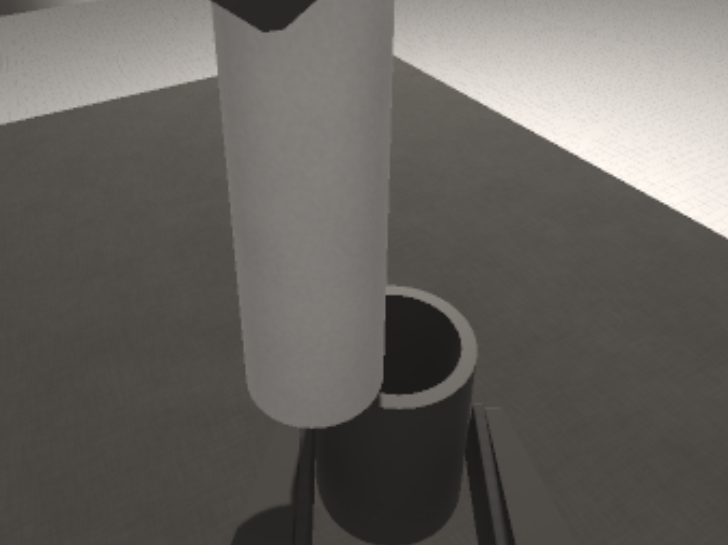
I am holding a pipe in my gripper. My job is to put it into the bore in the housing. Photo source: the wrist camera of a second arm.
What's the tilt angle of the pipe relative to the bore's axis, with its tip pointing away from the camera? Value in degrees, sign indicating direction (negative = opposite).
-1
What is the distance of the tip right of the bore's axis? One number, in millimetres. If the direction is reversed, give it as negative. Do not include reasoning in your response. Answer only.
-12.8
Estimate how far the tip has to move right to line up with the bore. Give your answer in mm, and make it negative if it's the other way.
+12.8
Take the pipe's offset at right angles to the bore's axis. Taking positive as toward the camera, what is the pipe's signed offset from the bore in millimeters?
+8.8 mm
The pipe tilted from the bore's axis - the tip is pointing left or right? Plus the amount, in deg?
0 deg
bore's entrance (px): (394, 340)
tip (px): (315, 370)
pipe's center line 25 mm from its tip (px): (311, 237)
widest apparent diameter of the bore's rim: 134 px
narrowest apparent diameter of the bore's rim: 99 px
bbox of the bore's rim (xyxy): [327, 295, 461, 394]
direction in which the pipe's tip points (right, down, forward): [0.00, 0.90, 0.43]
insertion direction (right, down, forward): [0.00, 0.89, 0.45]
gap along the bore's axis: 2.2 mm
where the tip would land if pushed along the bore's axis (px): (315, 380)
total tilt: 1 deg
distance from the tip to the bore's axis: 15.5 mm
